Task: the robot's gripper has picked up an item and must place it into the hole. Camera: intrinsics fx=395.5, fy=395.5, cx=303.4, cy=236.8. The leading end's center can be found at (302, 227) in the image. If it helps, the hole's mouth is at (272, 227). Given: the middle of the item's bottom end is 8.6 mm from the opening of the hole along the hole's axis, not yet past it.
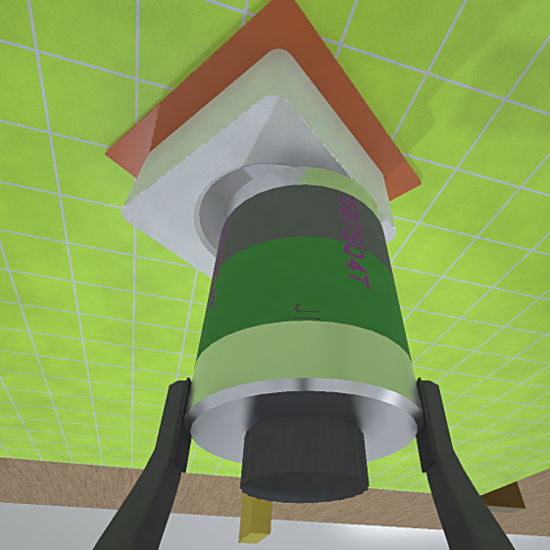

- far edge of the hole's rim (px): (272, 274)
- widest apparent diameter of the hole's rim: 148 px
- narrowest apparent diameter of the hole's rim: 107 px
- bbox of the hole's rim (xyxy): [198, 166, 345, 274]
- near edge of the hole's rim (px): (273, 167)
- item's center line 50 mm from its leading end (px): (303, 333)
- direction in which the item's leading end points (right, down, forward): [-0.01, -0.71, 0.70]
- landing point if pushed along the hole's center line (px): (302, 214)

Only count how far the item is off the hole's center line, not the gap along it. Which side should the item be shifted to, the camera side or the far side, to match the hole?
The far side, 9.0 mm.

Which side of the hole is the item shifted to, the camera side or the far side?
The camera side, 9.0 mm.

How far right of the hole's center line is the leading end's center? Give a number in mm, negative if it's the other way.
12.7

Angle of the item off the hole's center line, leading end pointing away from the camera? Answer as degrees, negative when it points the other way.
-1

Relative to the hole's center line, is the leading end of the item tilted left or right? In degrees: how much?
left, 1°
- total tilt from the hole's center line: 1°
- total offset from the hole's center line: 15.5 mm
